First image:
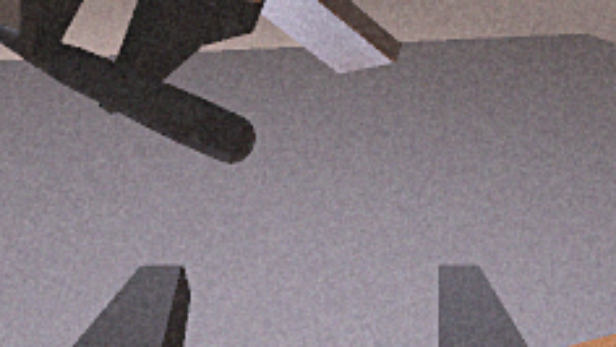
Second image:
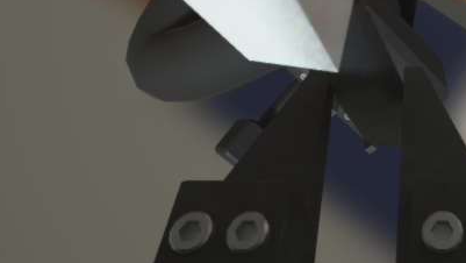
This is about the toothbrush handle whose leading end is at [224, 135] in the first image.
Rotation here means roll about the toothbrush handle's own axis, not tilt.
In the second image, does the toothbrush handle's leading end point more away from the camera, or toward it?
Away
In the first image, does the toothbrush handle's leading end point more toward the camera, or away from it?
Toward
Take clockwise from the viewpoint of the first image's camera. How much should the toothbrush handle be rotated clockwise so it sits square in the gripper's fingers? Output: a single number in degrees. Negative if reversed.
+8
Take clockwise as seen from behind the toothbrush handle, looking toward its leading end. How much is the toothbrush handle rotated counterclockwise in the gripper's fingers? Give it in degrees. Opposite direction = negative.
-8
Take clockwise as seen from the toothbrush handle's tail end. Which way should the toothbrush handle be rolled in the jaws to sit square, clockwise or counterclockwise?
Counterclockwise
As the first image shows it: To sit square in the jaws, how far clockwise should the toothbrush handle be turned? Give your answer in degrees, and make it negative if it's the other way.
+8
